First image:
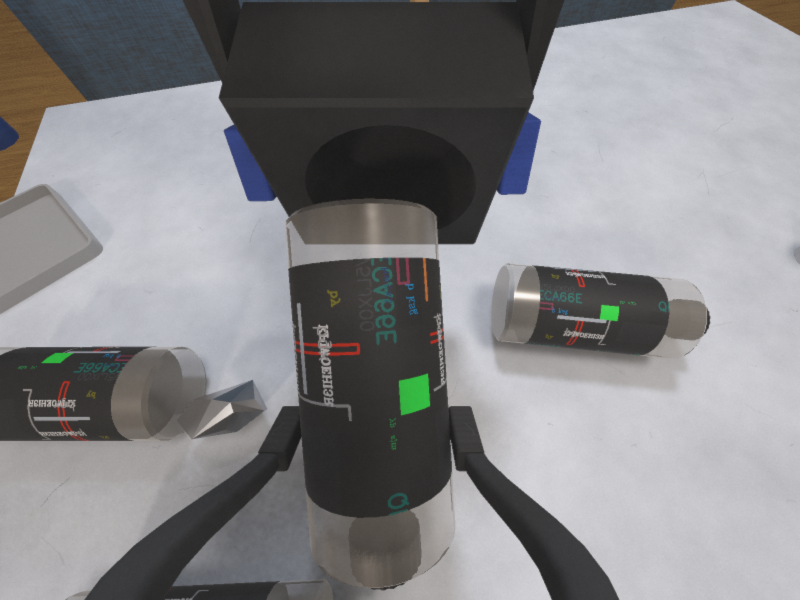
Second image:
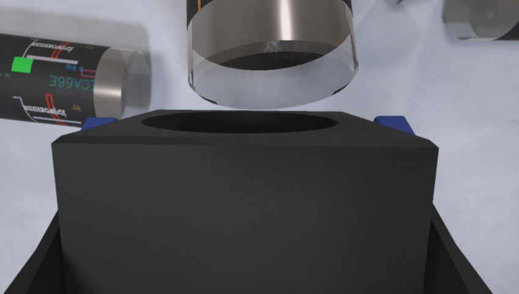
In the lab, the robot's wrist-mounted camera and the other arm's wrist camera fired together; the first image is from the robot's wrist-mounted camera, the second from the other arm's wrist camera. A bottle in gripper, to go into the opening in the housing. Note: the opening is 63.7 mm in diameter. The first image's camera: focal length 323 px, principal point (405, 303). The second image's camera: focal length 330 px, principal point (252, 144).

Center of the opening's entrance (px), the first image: (391, 195)
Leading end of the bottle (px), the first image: (362, 218)
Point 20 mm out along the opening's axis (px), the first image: (390, 241)
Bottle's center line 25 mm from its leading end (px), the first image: (367, 286)
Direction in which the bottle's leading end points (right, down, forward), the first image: [-0.07, -1.00, -0.04]
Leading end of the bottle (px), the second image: (272, 87)
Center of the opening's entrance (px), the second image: (240, 119)
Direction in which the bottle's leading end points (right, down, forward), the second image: [0.05, 0.98, -0.18]
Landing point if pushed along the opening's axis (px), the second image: (272, 119)
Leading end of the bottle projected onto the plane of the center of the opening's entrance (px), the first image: (363, 194)

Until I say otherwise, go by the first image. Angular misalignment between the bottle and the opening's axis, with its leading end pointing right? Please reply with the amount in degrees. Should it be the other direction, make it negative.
-6

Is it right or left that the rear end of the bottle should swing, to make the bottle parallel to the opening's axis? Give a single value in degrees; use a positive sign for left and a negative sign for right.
6

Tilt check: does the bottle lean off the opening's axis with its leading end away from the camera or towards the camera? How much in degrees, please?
21 degrees towards

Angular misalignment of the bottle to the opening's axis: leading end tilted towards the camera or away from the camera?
Towards
